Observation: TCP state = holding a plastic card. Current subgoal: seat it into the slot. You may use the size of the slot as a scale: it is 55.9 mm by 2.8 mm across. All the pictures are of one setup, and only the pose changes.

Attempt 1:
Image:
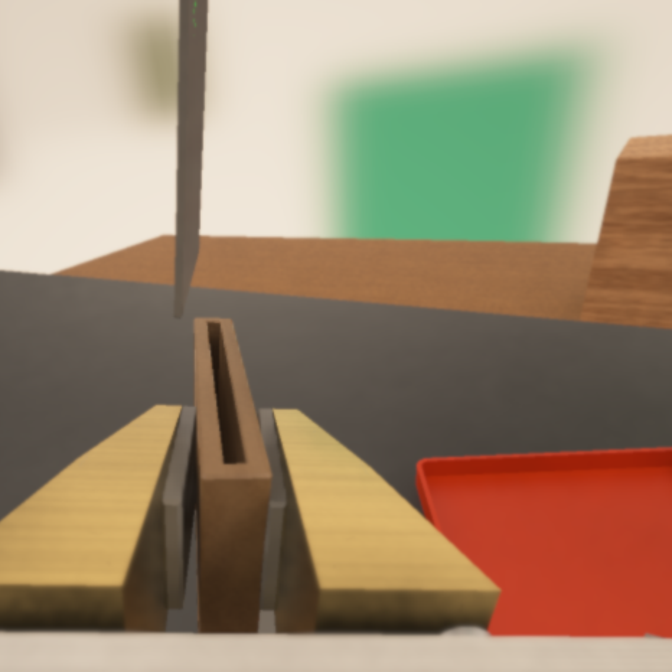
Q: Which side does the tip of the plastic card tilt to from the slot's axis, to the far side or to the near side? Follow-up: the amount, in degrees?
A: Near side, 2°
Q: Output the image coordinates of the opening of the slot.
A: [221, 372]
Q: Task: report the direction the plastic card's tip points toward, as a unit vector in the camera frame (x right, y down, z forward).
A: [-0.09, 0.89, 0.45]

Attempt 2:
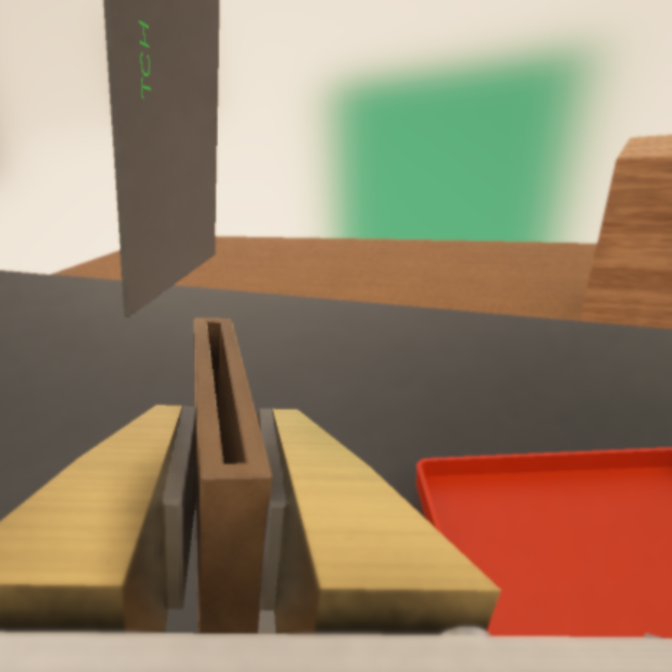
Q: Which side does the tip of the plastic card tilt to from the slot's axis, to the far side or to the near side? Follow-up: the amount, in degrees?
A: 0°
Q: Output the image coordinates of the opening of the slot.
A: [221, 372]
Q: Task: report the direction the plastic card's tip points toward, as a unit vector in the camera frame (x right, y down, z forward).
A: [-0.06, 0.87, 0.48]

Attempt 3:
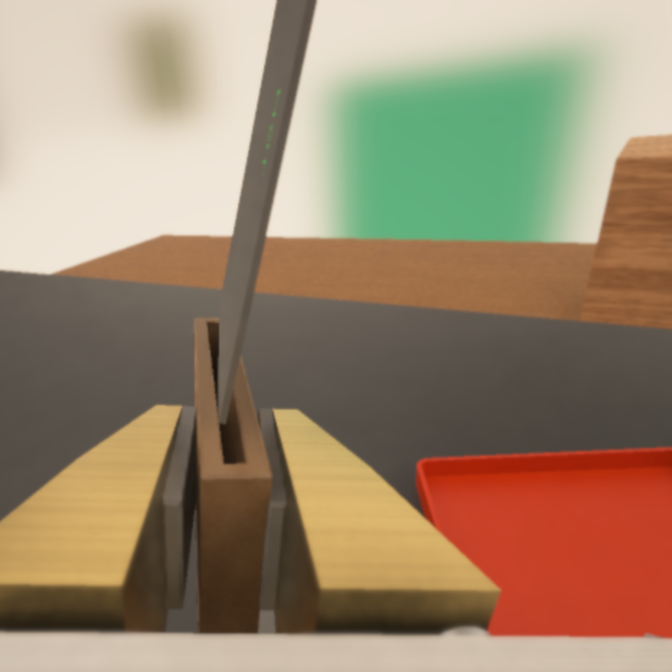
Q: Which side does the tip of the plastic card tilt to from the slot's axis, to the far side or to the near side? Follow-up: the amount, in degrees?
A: 0°
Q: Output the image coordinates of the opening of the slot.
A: [221, 372]
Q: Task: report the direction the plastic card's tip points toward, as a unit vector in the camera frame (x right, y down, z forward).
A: [-0.22, 0.86, 0.46]

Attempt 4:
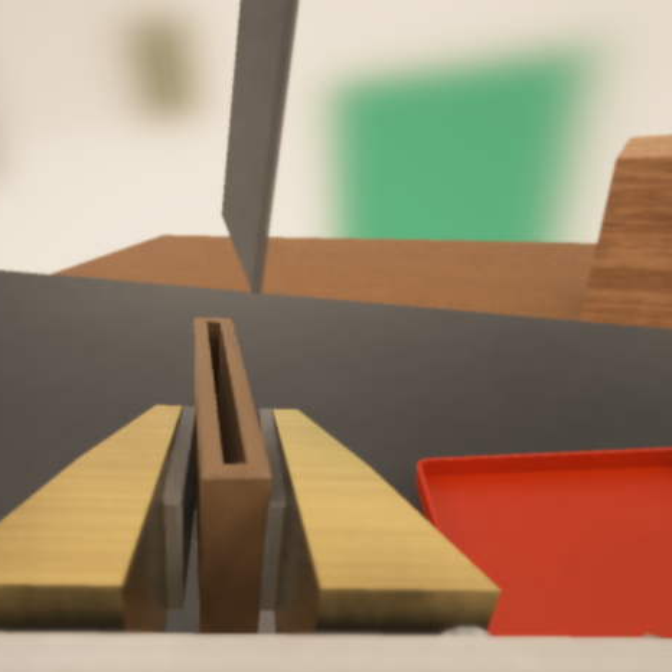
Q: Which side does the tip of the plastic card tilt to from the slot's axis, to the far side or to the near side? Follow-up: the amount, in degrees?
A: Near side, 1°
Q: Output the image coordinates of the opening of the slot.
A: [221, 372]
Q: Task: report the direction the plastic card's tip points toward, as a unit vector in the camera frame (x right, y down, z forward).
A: [-0.13, 0.87, 0.47]
